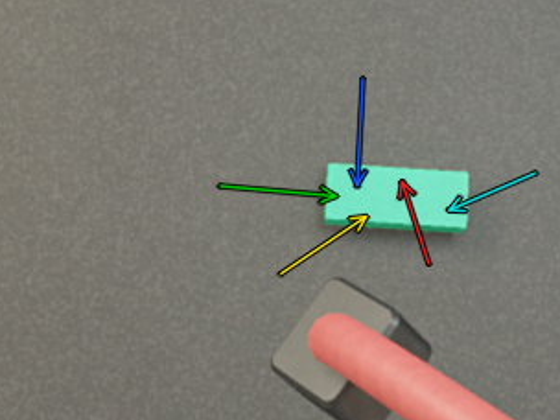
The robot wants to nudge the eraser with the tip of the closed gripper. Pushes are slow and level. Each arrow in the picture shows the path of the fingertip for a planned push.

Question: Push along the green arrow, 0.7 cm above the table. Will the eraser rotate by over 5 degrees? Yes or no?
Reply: No
